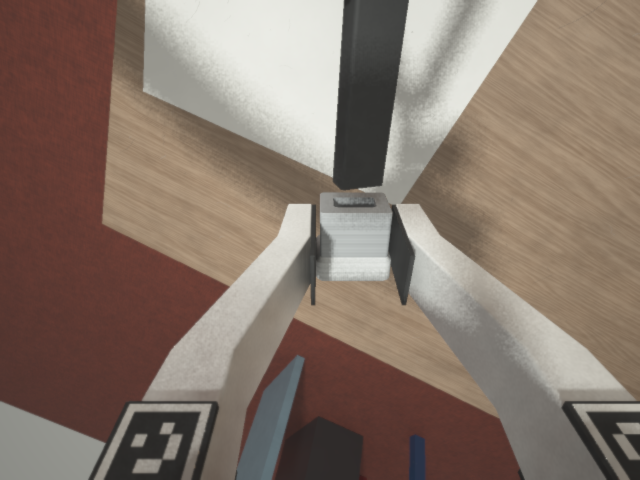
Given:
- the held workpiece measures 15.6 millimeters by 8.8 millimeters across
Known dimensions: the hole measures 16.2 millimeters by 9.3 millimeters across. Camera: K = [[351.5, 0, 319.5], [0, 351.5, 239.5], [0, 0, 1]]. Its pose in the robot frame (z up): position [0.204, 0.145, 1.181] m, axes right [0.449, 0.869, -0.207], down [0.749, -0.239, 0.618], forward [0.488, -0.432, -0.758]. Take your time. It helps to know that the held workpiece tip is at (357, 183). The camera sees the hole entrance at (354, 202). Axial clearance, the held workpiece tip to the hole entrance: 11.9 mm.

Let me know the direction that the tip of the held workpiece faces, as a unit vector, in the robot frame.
[0.88, -0.47, 0.13]

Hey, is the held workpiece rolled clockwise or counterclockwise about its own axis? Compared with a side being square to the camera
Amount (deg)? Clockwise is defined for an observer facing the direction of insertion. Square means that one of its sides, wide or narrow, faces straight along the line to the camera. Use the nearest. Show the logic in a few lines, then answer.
Across its tip, its midline runs from (336, 185) to (377, 180)
Square to the camera, that would run from (334, 181) to (380, 185)
So it's rolled about 28° counterclockwise
=> counterclockwise, 28 degrees

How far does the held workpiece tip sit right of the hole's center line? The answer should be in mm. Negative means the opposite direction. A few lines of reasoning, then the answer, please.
Tip at (357, 183), hole at (354, 202)
Gap along the axis ≈ 11.9 mm
Pushed straight in, it lands at (355, 214)
Its miss has a component of 1.9 px right
Scale that way ≈ 2.7 px/mm
Offset = 1.9 / 2.7 = 0.7 mm
=> 0.7

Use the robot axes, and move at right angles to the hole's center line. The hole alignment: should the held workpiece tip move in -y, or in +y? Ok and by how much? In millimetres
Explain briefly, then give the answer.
Move right ≈ -0.7 mm, along [0.44, 0.89, -0.10]
Move away from the camera ≈ 10.8 mm, along [0.09, -0.16, -0.98]
y: -0.7 × 0.89 + 10.8 × -0.16 = -2.4 mm
=> -y, 2.4 mm

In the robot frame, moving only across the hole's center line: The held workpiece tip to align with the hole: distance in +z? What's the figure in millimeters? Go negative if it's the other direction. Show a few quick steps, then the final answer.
Move right ≈ -0.7 mm, along [0.44, 0.89, -0.10]
Move away from the camera ≈ 10.8 mm, along [0.09, -0.16, -0.98]
z: -0.7 × -0.1 + 10.8 × -0.98 = -10.5 mm
=> -10.5

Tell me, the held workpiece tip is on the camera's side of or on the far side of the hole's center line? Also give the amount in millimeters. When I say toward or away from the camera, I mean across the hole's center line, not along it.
camera's side, 10.8 mm

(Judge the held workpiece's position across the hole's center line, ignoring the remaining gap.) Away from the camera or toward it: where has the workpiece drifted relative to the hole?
Toward it

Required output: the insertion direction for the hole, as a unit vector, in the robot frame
[0.89, -0.42, 0.15]

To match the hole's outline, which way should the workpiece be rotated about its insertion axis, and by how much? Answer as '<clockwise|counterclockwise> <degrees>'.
clockwise 20

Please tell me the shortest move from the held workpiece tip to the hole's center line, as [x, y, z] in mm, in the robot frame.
[0.7, -2.3, -10.5]

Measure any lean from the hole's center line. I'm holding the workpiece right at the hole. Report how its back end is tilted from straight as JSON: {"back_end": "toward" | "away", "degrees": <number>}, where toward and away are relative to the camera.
{"back_end": "toward", "degrees": 2}

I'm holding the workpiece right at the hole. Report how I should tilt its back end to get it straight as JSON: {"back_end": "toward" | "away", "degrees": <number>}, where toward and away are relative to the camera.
{"back_end": "away", "degrees": 2}

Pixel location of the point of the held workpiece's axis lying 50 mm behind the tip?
(375, 7)

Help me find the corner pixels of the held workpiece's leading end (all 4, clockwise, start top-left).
(331, 180), (371, 176), (383, 185), (341, 190)

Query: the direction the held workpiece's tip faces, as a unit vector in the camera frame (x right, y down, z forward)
[-0.04, 0.85, 0.53]

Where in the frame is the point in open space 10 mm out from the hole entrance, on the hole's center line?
(355, 177)
